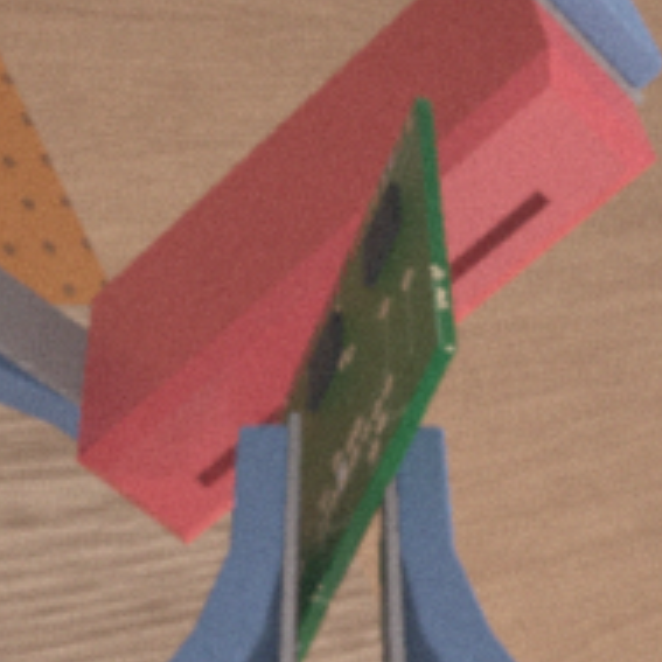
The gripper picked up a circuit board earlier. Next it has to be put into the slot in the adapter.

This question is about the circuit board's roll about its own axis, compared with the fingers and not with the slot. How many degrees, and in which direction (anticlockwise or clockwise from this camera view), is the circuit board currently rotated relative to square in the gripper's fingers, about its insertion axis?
21°, clockwise
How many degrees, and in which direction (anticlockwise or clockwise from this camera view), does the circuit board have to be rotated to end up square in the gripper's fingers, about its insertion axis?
21°, anticlockwise
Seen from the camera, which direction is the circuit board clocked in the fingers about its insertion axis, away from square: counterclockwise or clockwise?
clockwise
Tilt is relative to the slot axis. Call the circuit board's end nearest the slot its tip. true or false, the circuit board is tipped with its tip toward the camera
false
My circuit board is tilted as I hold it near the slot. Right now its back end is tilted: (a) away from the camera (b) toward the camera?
b
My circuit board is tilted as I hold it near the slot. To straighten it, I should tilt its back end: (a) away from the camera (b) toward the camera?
a
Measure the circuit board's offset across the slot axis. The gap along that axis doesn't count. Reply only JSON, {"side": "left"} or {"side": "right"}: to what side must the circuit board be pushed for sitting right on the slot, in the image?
{"side": "right"}
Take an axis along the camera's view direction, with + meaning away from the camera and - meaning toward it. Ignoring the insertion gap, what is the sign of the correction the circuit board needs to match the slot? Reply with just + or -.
+
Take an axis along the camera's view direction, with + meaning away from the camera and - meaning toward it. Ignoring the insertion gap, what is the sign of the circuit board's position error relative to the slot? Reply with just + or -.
-
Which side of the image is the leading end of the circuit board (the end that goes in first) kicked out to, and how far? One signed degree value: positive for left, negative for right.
-3°
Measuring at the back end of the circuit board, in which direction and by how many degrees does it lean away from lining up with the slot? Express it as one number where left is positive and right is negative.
+3°
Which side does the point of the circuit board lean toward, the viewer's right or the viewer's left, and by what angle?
The viewer's right, 3°
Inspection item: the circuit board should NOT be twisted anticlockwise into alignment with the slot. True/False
True
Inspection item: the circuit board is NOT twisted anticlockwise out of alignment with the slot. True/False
False
